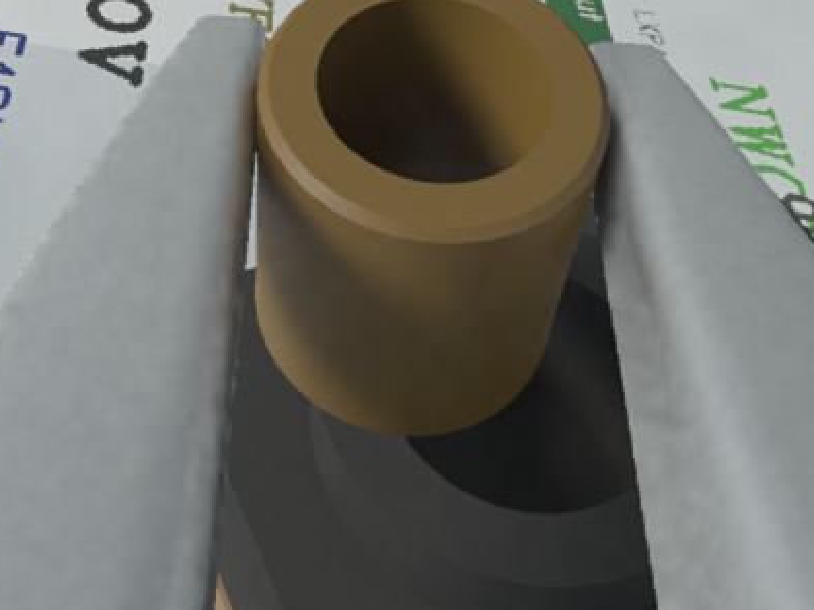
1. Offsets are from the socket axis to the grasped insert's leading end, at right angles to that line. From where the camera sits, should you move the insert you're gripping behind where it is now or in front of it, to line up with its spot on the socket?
Behind
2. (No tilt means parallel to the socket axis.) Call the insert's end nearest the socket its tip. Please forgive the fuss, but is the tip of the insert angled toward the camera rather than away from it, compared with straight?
No
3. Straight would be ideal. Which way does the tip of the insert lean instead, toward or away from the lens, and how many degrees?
Away from the lens, 6°
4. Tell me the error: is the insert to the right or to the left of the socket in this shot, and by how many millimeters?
To the left, 11.4 millimeters
